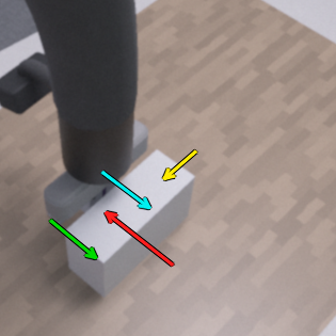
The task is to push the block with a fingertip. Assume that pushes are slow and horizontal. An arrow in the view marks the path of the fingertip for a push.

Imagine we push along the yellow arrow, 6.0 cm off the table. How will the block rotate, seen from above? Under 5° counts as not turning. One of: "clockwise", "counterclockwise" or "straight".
straight
